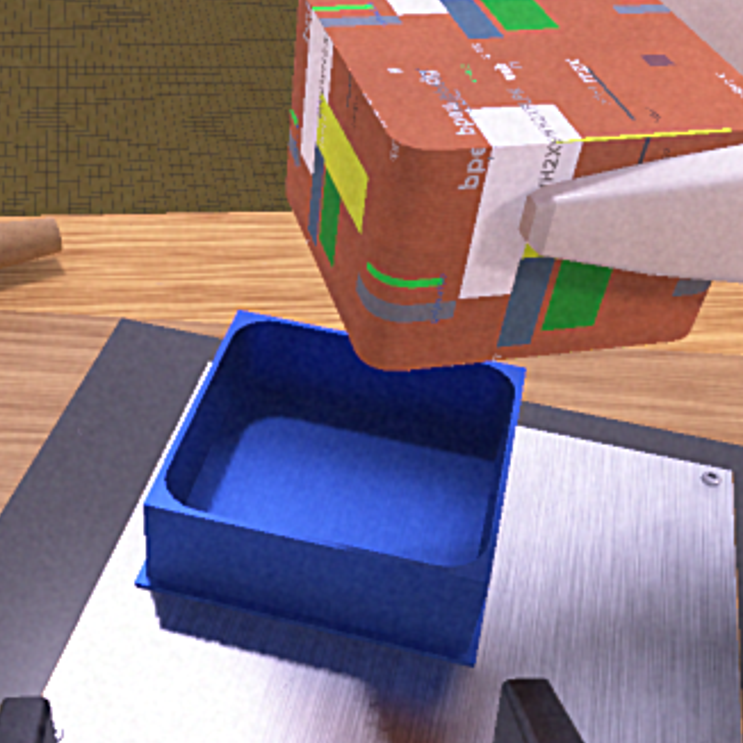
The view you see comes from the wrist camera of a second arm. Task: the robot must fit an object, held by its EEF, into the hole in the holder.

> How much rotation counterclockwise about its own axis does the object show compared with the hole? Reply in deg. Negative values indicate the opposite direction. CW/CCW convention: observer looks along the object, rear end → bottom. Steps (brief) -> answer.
Across its bottom, its midline runs from x=318, y=268 to x=627, y=242
Matched to the hole, that would run from x=317, y=224 to x=643, y=286
So it's rolled about 28° counterclockwise
So: 28
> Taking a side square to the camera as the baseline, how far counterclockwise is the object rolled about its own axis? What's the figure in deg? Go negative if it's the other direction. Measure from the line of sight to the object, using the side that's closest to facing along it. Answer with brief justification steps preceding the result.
Across its bottom, its midline runs from x=318, y=268 to x=627, y=242
Square to the camera, that would run from x=316, y=225 to x=643, y=285
So it's rolled about 27° counterclockwise
So: 27
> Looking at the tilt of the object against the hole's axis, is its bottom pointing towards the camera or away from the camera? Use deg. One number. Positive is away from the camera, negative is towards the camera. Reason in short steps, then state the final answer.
If it were straight, the object would be seen about 60° from end-on
It's seen about 59° from end-on
Its rear end leans 60 - 59 = 1° towards the camera, so its bottom points away from the camera
So: 1
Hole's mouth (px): x=349, y=430
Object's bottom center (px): x=476, y=255
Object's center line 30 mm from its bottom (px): x=518, y=72
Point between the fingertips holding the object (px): x=453, y=115
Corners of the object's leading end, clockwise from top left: x=279, y=181, x=563, y=161, x=703, y=338, x=365, y=374
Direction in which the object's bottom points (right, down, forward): [-0.05, 0.63, 0.78]
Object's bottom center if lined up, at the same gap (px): x=378, y=235
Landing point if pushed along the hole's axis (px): x=432, y=449
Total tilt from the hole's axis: 1°
